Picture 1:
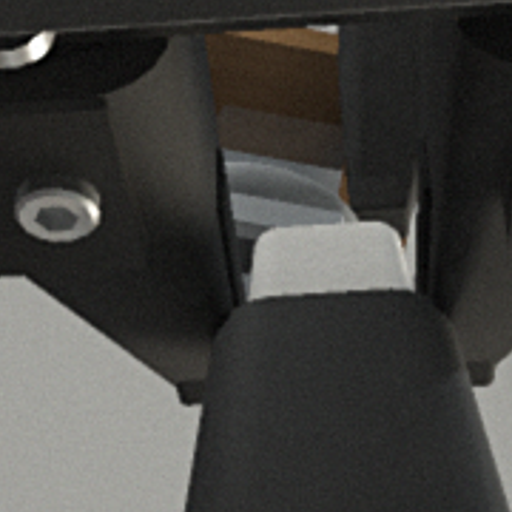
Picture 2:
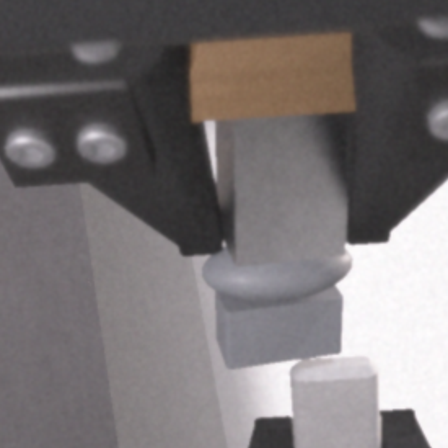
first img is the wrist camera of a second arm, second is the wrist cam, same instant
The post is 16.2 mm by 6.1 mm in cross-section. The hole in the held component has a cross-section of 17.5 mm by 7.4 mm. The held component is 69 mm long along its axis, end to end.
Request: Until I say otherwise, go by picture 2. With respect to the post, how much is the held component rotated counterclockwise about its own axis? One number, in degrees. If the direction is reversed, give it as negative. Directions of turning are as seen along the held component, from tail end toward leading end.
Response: 13.7
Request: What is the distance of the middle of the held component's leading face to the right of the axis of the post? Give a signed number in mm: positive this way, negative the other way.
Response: -9.9
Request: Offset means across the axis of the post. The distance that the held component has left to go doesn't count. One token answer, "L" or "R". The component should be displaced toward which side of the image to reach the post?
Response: R
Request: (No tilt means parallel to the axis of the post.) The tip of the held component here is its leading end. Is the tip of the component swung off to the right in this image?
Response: No.
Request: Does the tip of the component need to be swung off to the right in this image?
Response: Yes.
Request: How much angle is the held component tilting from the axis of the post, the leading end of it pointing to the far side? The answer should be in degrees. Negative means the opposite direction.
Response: -1.3
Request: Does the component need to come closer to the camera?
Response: Yes.
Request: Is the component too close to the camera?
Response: No.
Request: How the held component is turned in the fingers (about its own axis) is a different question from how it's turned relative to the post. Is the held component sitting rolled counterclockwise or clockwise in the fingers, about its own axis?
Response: counterclockwise
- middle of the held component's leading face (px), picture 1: (241,269)
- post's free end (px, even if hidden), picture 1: (327,247)
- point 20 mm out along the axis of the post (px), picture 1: (324,199)
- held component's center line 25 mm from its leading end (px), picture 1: (262,211)
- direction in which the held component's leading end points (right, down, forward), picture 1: [-0.05, 0.30, -0.95]
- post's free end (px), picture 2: (333,362)
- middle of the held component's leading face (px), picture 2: (278,346)
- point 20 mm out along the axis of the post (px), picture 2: (329,262)
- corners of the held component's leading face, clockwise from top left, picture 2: (215,338), (323,323), (343,354), (227,371)
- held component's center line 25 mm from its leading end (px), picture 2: (278,219)
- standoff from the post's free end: 2.3 mm
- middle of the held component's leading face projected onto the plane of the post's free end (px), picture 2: (278,357)
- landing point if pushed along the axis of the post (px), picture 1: (240,275)
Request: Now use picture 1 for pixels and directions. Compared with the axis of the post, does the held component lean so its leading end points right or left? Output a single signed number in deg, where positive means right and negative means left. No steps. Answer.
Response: -4.1
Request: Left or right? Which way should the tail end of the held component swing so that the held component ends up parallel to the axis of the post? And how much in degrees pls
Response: left, 4.1°
